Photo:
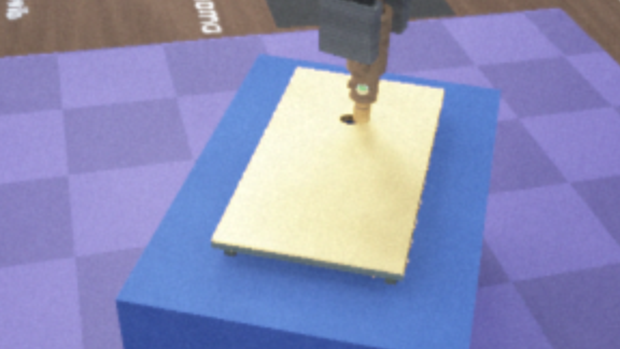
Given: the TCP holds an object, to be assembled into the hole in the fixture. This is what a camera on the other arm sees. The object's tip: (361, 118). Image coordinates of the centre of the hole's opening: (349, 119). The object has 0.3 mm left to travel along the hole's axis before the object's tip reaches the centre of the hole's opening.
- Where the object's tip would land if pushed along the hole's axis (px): (361, 119)
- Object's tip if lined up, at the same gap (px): (349, 118)
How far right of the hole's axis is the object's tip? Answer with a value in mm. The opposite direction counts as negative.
3.7
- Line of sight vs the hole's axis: 57 deg
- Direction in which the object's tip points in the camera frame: [-0.08, 0.73, 0.67]
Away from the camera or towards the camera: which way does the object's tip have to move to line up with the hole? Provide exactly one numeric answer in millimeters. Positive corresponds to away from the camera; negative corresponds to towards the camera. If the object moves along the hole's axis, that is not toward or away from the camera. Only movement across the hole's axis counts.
-0.3
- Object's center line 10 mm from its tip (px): (363, 92)
